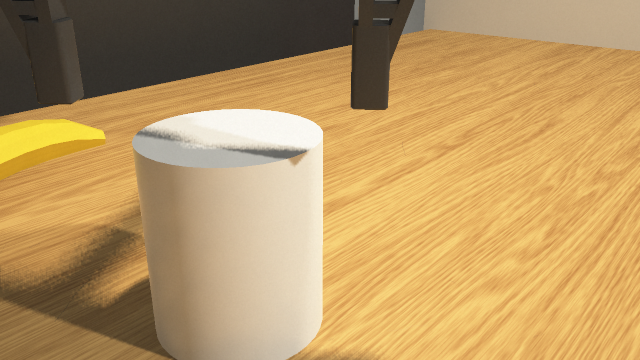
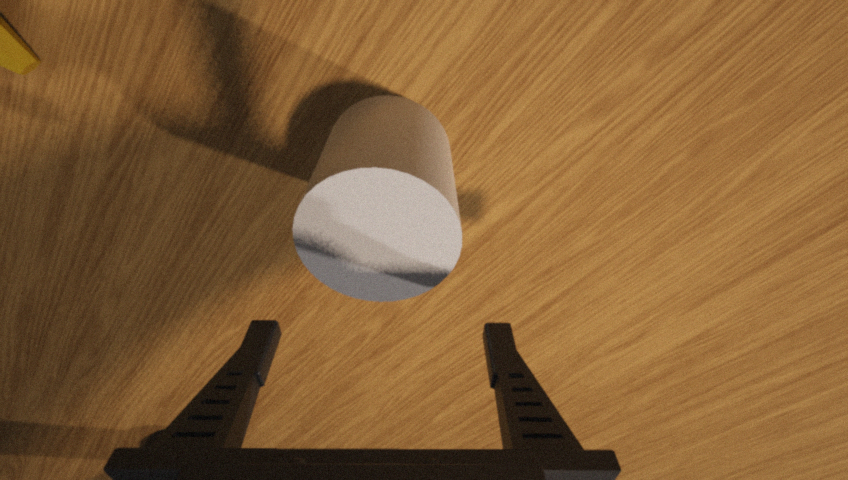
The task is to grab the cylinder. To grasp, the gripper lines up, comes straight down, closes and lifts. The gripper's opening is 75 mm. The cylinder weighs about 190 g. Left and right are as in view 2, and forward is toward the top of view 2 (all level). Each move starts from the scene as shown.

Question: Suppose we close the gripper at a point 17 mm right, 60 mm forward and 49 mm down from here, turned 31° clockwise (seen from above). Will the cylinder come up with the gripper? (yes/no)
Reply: no

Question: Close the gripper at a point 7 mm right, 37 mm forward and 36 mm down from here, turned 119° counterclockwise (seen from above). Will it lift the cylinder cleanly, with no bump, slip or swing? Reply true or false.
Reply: true

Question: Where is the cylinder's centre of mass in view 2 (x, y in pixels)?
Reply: (384, 192)

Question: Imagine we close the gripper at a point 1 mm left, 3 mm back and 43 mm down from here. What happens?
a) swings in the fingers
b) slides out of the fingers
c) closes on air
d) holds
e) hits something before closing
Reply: b

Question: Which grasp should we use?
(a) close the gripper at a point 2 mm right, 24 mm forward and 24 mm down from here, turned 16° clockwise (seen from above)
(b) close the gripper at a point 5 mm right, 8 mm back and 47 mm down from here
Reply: (a)

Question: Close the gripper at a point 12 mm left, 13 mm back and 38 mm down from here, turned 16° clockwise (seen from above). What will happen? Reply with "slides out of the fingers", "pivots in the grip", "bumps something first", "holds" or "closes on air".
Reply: closes on air

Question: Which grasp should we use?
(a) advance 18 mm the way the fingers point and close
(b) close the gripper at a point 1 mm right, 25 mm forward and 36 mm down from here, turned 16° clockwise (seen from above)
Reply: (b)

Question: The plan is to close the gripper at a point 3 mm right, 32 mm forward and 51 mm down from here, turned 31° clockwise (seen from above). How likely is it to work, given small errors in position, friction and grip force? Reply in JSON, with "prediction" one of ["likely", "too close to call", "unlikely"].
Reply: {"prediction": "likely"}

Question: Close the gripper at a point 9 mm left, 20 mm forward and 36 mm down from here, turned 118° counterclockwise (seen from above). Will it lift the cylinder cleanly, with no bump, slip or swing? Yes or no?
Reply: Yes

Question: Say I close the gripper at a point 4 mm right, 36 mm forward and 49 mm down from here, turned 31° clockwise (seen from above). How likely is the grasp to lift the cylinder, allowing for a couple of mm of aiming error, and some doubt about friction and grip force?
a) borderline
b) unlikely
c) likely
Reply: c

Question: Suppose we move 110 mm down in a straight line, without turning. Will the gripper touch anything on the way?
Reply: Yes

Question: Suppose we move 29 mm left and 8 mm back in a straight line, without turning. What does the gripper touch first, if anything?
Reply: Nothing

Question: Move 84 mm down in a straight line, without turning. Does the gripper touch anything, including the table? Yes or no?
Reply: Yes
